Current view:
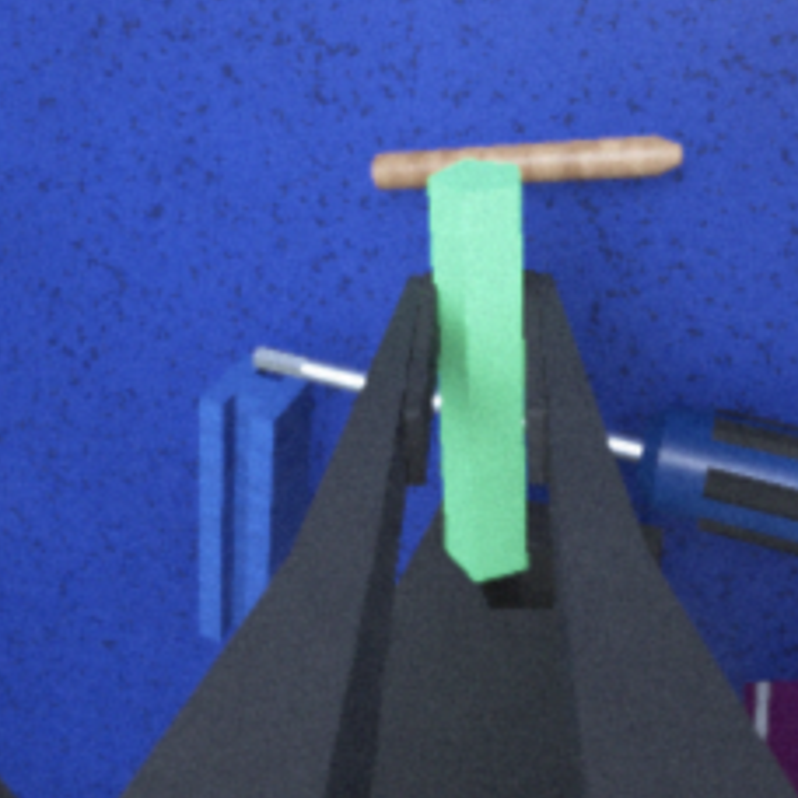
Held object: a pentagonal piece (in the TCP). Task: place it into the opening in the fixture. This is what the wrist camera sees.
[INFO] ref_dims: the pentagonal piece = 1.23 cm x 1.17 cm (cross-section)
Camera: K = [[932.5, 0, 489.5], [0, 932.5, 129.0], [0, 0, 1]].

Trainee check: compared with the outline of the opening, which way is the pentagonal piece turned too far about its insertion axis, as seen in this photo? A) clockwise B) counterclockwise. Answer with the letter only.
B
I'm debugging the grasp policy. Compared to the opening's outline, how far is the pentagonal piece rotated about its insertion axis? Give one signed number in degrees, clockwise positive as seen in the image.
-18°
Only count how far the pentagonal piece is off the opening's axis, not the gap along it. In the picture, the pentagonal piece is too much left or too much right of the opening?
Too much left
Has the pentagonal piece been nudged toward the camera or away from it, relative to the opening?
Toward it
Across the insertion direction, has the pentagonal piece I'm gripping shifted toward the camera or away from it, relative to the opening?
It has shifted toward the camera.
